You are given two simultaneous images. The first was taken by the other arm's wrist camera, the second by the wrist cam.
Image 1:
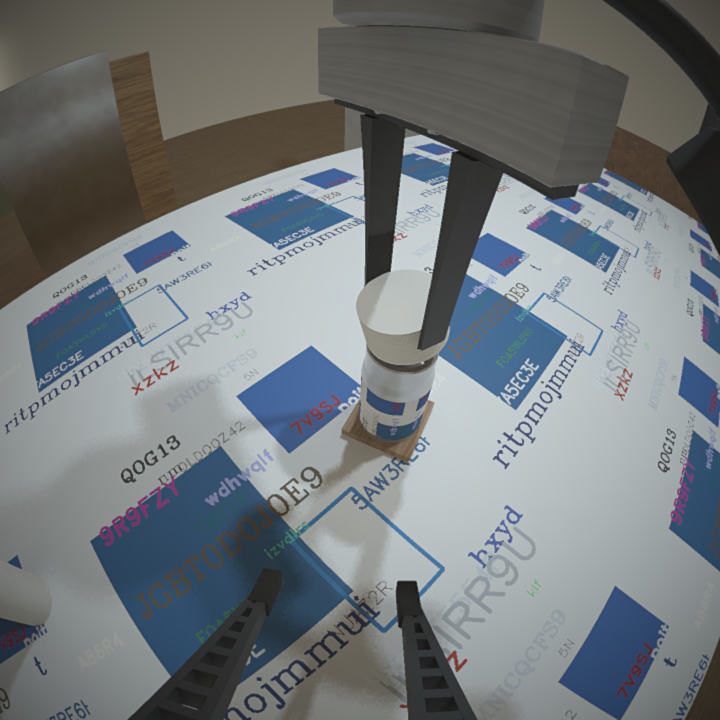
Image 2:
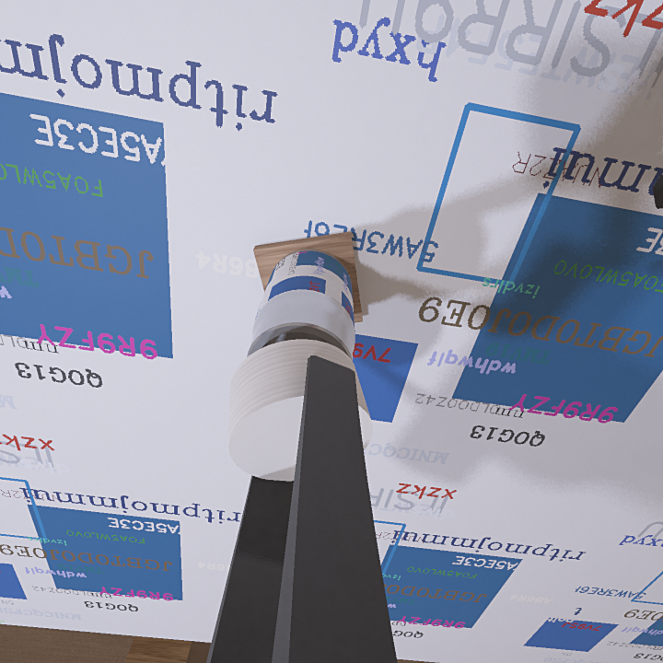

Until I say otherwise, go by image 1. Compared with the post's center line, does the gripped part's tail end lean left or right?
left
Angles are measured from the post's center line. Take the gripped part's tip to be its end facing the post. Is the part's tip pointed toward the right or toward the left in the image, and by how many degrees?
Toward the right, 13°
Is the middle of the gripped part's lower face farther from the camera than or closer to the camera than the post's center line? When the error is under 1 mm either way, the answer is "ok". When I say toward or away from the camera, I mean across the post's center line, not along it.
ok
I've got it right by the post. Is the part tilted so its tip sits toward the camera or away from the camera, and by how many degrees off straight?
Tip away from the camera, 7°
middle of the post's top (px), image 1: [403, 344]
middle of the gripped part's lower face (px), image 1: [407, 331]
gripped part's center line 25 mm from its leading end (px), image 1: [401, 300]
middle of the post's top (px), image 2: [299, 369]
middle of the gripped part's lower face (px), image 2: [294, 385]
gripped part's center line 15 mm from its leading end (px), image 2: [299, 416]
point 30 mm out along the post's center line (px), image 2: [292, 421]
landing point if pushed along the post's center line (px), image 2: [297, 368]
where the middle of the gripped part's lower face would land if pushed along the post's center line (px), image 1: [404, 344]
